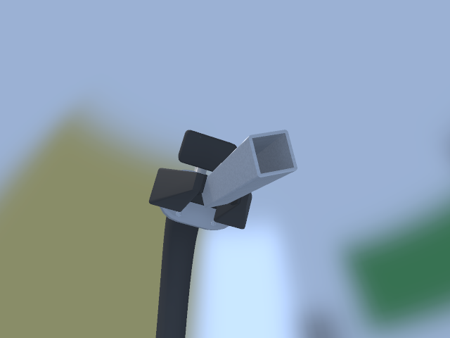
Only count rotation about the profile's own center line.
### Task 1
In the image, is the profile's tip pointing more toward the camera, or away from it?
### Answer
toward
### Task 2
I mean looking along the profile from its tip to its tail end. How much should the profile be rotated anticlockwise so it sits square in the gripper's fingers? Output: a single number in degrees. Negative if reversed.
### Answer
-27
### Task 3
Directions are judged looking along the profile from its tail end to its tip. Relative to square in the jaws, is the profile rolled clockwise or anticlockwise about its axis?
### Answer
clockwise
